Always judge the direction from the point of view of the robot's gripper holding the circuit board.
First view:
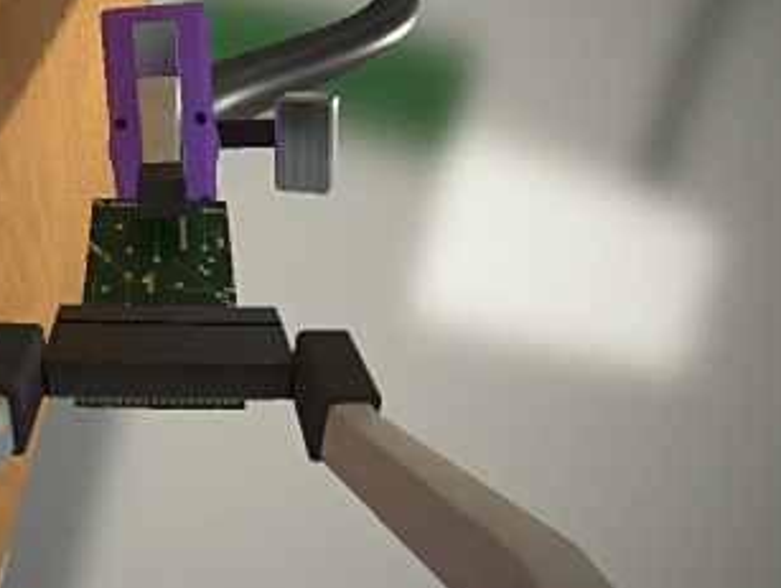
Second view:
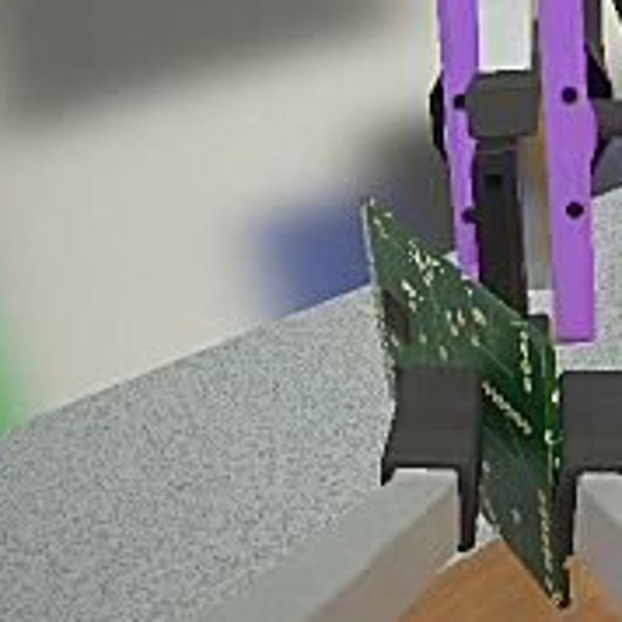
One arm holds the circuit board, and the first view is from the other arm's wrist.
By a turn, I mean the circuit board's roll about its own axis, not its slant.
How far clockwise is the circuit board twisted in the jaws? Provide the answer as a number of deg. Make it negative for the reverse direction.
-7
